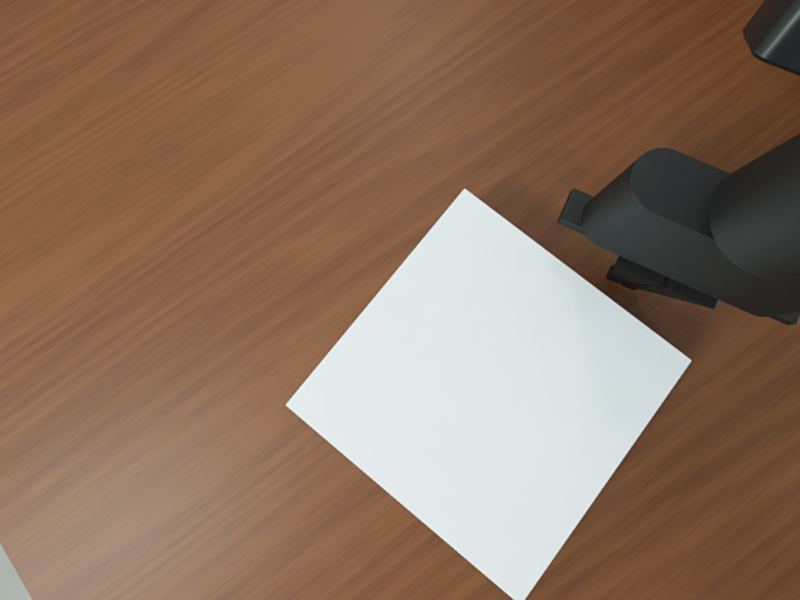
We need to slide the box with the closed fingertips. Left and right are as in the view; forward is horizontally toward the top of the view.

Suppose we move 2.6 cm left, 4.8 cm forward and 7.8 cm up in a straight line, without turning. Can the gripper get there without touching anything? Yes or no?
Yes
